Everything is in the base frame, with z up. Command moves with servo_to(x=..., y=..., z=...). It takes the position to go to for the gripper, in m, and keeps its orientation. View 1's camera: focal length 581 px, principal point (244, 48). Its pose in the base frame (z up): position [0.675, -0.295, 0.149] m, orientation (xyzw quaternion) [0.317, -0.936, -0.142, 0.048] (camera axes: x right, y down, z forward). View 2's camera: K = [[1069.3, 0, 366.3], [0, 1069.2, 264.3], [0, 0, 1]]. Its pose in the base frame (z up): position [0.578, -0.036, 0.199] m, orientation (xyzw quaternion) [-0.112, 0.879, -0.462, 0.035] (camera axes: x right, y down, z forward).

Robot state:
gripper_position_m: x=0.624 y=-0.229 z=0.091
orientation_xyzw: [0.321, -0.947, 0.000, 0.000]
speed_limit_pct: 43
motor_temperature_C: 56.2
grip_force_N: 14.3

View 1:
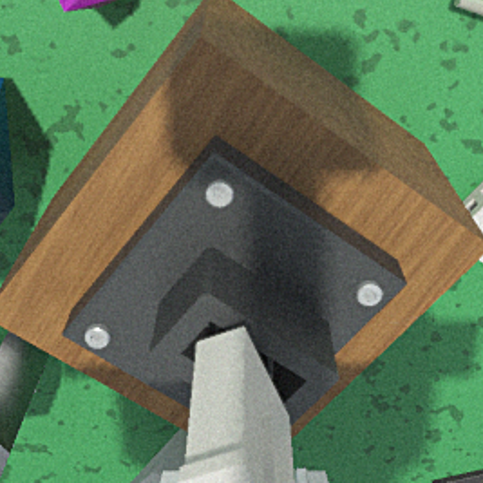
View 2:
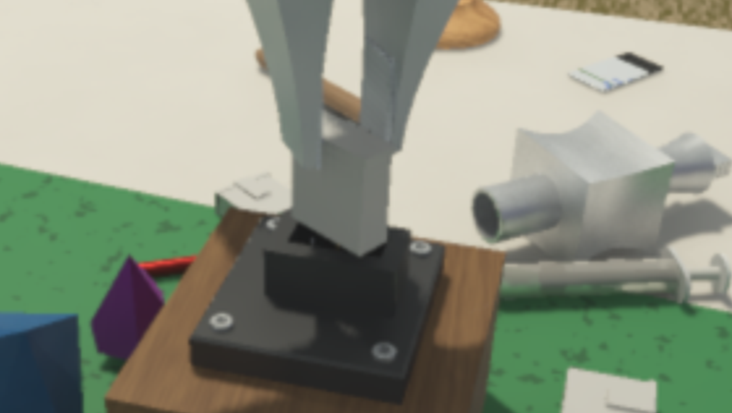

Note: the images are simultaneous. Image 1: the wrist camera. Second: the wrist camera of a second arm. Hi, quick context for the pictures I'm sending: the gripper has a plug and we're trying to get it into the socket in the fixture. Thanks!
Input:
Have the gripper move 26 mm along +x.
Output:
servo_to(x=0.650, y=-0.229, z=0.091)

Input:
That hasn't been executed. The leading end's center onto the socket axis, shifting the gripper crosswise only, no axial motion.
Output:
servo_to(x=0.624, y=-0.229, z=0.091)

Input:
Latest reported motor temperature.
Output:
56.2 C
